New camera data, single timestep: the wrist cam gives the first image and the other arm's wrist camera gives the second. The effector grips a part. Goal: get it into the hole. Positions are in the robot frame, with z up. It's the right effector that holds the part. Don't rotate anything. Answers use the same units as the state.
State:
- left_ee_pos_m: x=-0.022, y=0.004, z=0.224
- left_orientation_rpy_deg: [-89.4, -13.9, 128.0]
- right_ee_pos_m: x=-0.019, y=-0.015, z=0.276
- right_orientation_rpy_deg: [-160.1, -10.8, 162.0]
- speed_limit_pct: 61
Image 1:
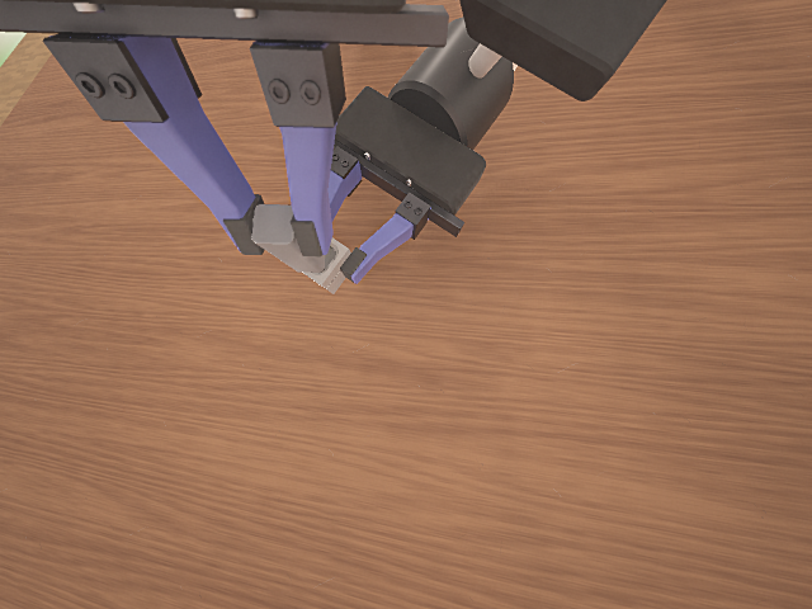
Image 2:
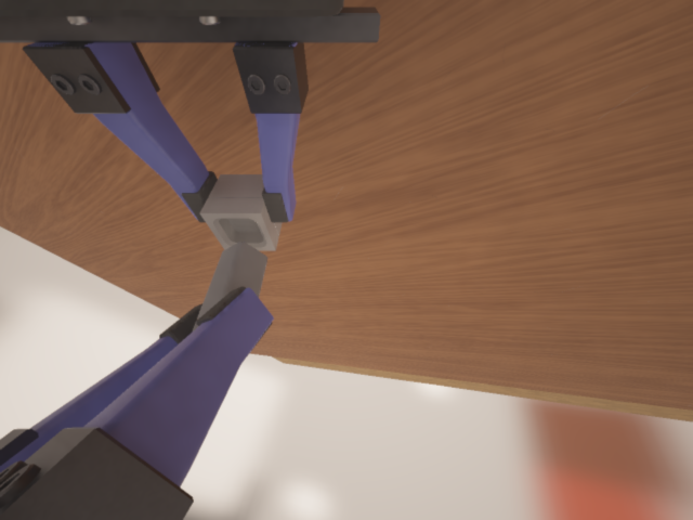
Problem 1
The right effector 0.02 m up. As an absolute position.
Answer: x=-0.019, y=-0.015, z=0.296
